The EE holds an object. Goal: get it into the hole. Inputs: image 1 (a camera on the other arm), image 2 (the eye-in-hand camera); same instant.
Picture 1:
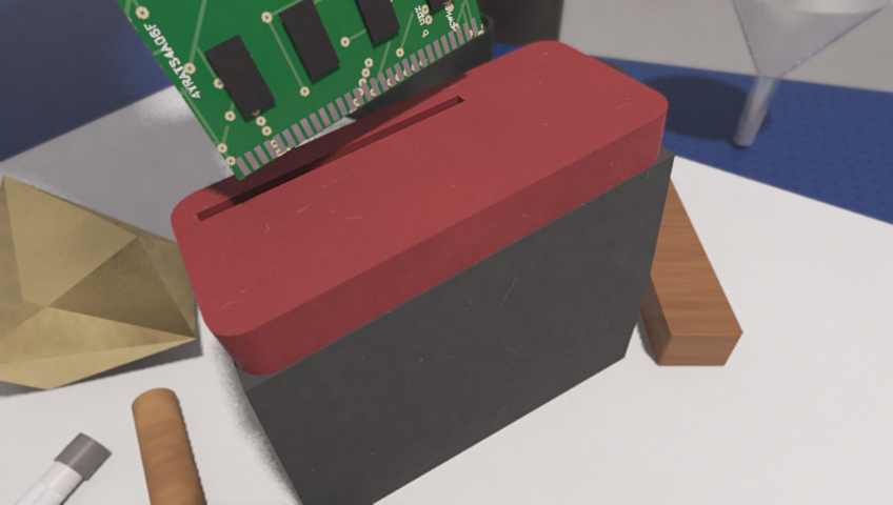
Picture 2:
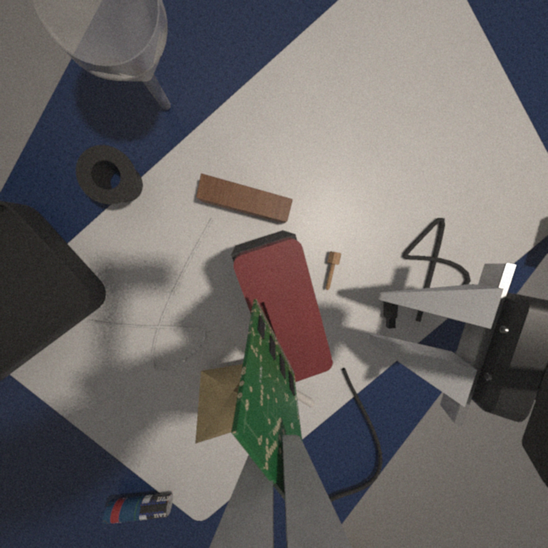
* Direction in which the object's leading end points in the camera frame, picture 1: [0.29, 0.70, 0.65]
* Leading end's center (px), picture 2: (275, 338)
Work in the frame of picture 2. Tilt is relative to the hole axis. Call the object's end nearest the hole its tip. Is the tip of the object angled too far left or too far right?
Too far right
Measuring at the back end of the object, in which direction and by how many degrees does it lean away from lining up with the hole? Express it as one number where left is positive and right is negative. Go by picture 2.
+8°
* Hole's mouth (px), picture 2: (275, 342)
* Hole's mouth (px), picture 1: (339, 153)
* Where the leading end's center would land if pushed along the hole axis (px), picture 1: (380, 139)
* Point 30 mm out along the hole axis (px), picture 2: (283, 375)
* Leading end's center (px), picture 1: (369, 100)
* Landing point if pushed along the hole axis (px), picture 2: (273, 330)
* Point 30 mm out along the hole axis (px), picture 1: (289, 13)
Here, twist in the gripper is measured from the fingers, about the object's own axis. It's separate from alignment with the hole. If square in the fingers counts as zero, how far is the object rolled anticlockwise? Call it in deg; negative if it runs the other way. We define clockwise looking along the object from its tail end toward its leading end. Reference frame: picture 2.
+22
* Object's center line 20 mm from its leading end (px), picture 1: (326, 0)
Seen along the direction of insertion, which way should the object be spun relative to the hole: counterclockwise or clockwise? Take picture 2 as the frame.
It should be spun clockwise.
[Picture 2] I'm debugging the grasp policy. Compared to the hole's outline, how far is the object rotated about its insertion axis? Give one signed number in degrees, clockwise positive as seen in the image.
-6°
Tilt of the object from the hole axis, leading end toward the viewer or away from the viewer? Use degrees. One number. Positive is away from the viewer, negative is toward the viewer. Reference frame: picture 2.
-6
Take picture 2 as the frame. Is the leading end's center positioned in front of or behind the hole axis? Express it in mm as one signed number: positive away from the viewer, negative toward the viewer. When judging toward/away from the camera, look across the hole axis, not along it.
-9
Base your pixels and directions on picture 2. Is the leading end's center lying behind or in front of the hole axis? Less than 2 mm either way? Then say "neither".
In front
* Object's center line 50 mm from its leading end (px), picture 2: (277, 425)
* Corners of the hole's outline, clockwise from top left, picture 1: (196, 213), (458, 95), (465, 100), (199, 222)
